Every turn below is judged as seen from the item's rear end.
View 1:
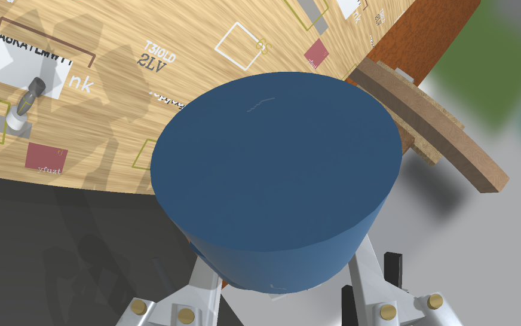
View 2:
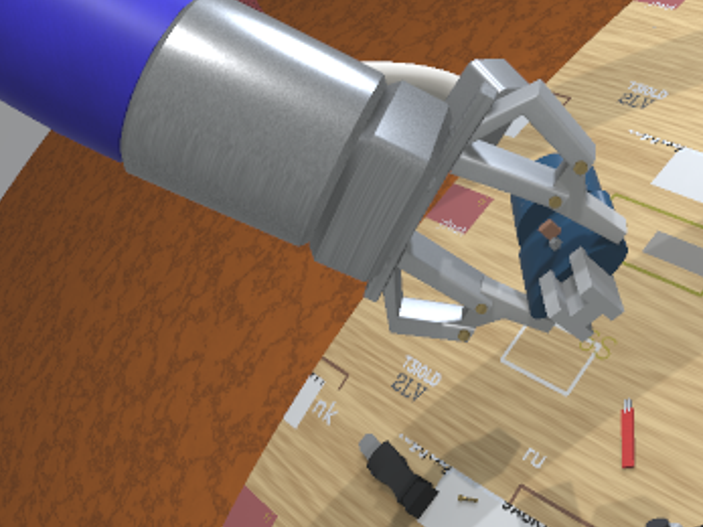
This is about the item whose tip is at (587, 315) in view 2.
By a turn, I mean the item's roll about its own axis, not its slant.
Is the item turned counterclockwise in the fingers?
Yes
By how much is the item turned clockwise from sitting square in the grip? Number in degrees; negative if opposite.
-19
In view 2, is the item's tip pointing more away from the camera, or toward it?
Toward
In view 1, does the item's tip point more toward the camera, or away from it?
Away
